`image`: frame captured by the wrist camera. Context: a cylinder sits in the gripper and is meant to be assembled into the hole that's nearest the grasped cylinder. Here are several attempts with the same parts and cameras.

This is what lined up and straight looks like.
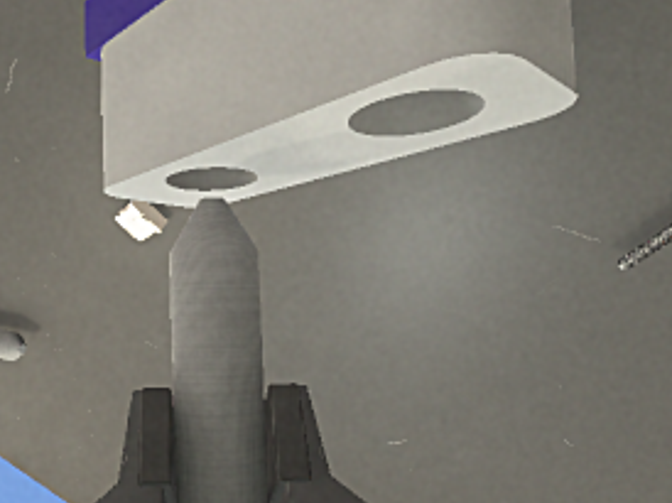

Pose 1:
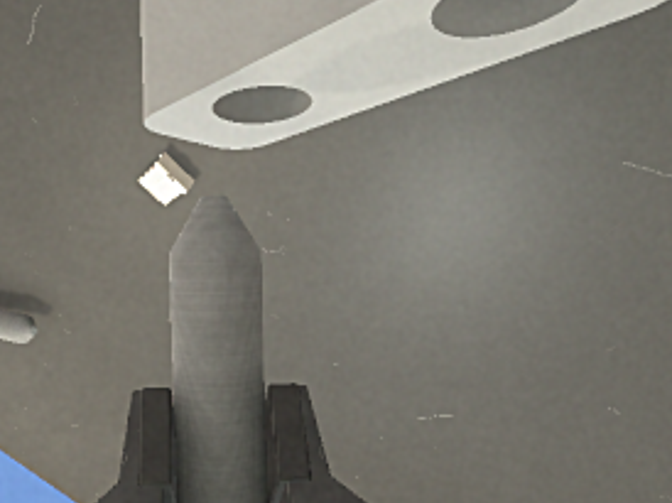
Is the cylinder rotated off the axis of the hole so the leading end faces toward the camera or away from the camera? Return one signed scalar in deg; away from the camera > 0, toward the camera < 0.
-7
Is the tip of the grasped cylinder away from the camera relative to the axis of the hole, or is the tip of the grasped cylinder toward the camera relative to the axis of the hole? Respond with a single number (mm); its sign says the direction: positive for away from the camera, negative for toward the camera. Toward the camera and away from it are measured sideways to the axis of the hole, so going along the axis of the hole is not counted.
3.3
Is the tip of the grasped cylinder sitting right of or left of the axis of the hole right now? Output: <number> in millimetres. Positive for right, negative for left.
-10.4

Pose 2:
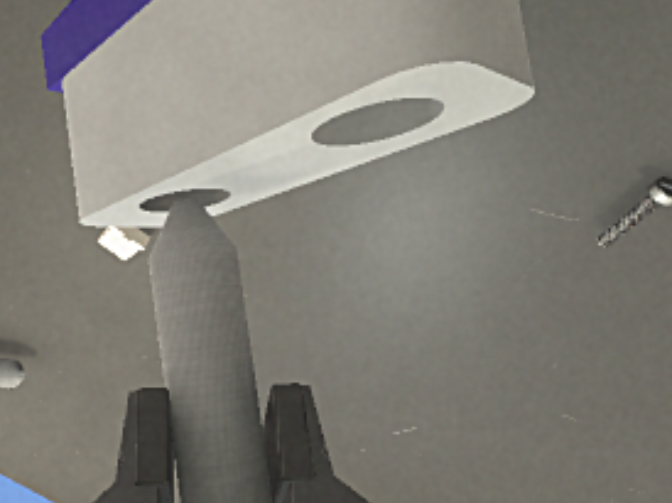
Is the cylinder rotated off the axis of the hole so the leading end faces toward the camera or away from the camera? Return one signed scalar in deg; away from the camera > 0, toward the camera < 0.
0
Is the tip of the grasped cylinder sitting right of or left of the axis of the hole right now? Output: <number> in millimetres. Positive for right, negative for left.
0.0

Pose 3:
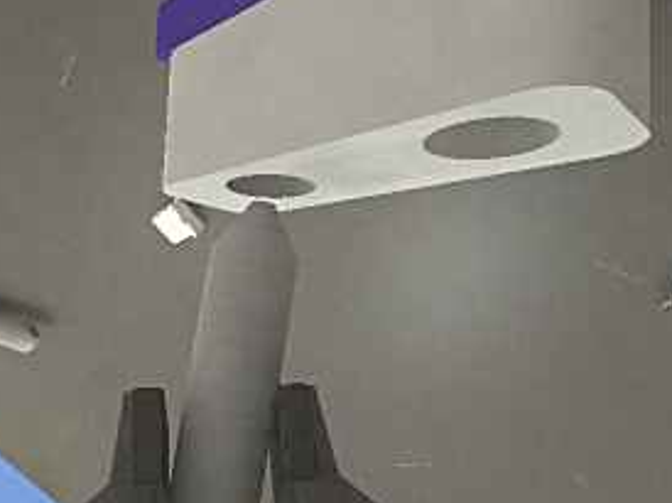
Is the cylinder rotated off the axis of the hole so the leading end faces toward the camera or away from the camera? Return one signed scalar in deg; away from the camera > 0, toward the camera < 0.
2
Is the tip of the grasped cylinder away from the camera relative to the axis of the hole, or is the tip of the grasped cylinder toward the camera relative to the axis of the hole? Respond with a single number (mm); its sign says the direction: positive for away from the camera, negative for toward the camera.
-1.6
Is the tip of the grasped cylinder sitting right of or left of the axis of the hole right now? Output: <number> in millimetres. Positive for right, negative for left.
-1.4

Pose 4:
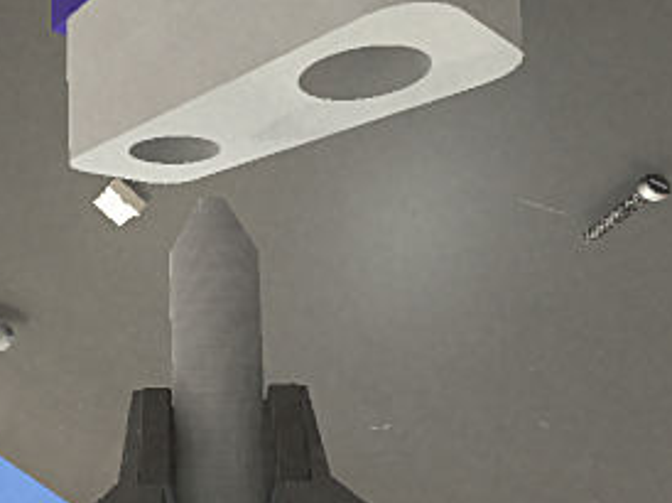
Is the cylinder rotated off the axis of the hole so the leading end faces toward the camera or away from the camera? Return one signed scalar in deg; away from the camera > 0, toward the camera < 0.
0
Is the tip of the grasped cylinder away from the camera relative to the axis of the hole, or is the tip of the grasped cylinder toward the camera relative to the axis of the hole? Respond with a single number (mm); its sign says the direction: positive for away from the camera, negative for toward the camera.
0.4
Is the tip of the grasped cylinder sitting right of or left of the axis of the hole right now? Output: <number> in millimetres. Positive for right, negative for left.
7.7

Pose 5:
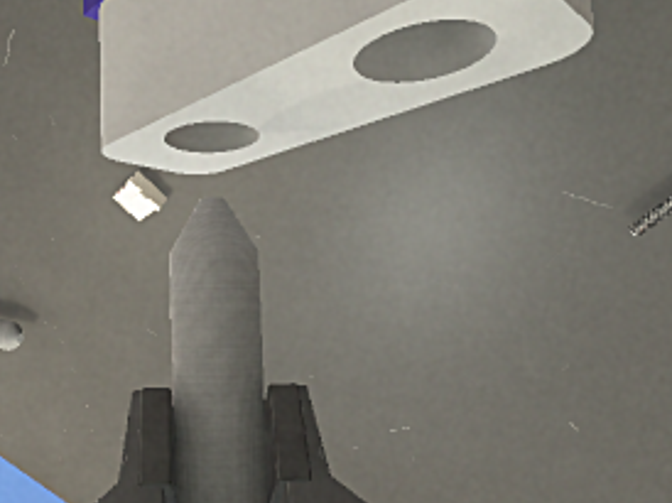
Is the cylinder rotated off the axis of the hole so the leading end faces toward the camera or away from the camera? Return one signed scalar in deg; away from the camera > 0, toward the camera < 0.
0
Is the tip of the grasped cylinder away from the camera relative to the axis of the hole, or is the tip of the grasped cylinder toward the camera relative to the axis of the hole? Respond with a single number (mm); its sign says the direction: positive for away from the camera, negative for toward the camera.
4.1
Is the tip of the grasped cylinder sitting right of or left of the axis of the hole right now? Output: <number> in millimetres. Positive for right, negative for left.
-0.2
